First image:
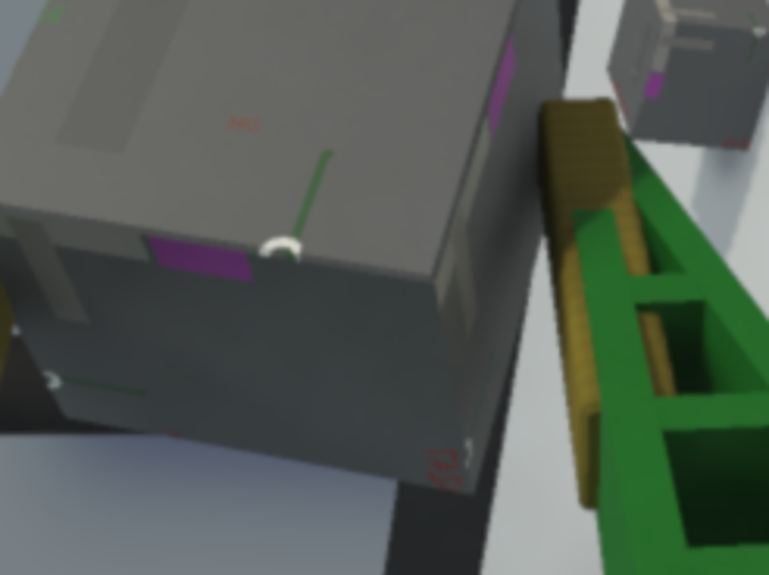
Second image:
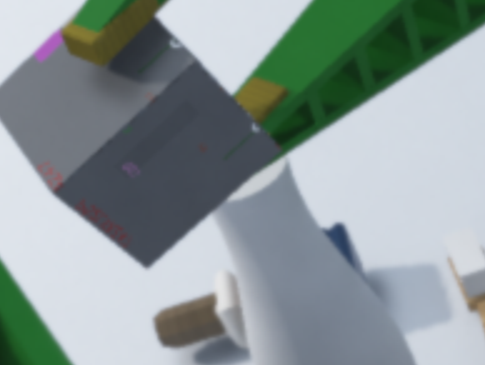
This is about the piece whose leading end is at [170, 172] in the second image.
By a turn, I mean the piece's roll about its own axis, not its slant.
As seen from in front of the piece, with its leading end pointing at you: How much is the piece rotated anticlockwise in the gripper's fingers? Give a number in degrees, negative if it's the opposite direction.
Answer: +16.7

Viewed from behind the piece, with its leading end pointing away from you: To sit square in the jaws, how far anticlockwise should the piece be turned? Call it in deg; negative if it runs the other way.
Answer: +16.7

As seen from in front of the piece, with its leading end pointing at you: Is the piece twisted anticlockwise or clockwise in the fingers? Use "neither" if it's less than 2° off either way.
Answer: anticlockwise
